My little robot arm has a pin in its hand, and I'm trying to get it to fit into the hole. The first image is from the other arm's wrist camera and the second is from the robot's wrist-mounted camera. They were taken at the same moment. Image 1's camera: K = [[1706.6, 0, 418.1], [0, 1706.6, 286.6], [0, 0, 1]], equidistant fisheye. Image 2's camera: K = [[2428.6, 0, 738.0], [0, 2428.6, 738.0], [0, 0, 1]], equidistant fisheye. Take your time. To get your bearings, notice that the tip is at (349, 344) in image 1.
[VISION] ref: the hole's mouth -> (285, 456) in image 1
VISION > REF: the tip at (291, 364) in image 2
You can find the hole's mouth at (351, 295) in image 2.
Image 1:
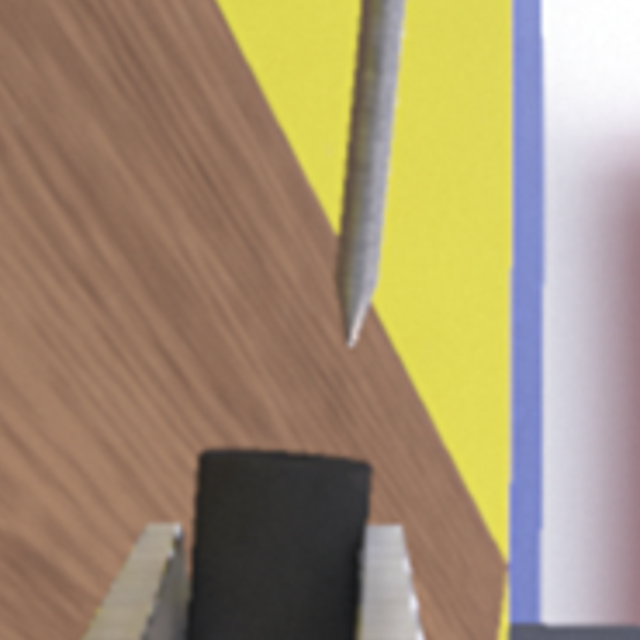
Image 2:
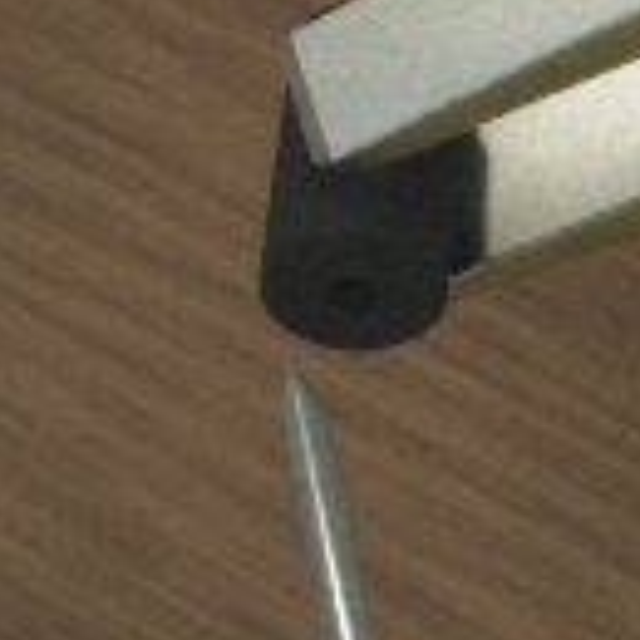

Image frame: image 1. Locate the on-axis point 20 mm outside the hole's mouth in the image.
(303, 219)

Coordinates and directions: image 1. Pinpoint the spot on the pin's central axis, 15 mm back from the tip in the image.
(366, 171)

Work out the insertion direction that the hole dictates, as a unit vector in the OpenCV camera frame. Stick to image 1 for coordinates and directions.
[-0.08, 1.00, -0.02]

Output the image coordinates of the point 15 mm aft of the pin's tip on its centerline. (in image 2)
(322, 516)

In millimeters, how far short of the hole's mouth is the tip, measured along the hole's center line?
9.8 mm

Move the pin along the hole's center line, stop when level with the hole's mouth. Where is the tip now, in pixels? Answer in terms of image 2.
(303, 263)

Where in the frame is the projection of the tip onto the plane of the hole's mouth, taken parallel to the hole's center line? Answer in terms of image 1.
(341, 459)

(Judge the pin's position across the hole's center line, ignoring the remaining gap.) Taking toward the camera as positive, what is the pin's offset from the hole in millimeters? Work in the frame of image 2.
3.2 mm

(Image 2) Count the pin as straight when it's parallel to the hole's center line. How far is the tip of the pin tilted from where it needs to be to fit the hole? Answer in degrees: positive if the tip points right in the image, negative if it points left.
-13°

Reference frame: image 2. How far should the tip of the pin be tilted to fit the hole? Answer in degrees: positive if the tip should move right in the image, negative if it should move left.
+13°

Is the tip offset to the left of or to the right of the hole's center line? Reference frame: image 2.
left

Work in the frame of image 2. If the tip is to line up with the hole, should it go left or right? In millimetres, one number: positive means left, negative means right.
-4.0

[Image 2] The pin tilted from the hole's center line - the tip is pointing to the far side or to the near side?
far side

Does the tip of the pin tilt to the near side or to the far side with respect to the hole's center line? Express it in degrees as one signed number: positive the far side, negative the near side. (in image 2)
8

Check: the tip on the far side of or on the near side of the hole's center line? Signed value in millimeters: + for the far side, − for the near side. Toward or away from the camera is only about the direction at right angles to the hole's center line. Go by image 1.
2.1

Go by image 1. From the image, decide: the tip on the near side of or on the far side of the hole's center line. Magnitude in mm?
2.1 mm to the far side
